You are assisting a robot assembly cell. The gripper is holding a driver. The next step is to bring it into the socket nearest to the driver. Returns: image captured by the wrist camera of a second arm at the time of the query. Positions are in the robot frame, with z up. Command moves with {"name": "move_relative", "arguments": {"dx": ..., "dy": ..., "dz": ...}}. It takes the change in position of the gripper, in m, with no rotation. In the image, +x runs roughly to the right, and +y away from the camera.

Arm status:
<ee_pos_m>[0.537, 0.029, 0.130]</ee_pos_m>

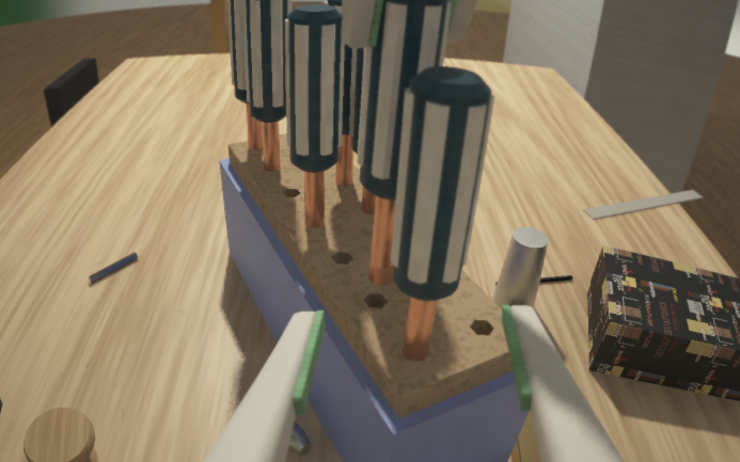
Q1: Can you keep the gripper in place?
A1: {"name": "move_relative", "arguments": {"dx": 0.000, "dy": 0.000, "dz": 0.000}}

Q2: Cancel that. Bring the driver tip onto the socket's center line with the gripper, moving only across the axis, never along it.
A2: {"name": "move_relative", "arguments": {"dx": -0.001, "dy": -0.001, "dz": 0.000}}
